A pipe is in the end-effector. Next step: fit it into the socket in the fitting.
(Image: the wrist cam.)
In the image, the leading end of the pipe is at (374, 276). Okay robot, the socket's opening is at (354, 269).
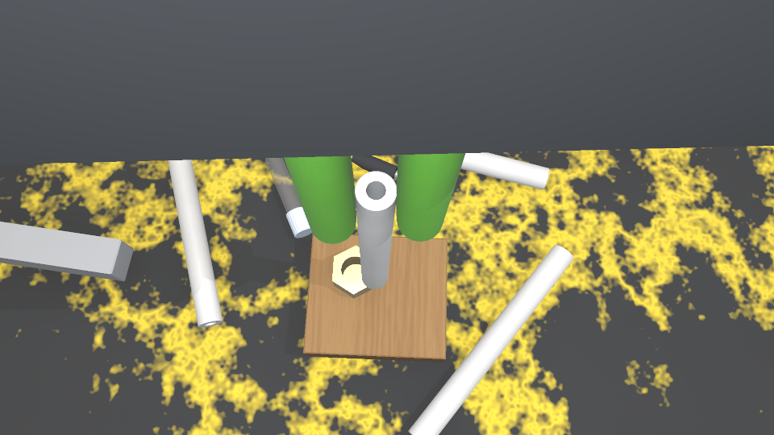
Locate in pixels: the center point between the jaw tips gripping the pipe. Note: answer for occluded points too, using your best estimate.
(376, 209)

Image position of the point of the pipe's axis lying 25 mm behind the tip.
(374, 263)

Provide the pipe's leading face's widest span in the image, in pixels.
26

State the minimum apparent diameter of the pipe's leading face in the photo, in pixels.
25

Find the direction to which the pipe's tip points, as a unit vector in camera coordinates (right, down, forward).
[-0.02, 0.30, 0.95]

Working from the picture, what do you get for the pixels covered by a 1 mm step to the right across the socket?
2.3

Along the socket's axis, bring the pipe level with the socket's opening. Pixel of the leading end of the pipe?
(374, 277)

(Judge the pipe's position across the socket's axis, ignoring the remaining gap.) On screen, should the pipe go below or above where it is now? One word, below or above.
above

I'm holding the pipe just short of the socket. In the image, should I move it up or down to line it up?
up
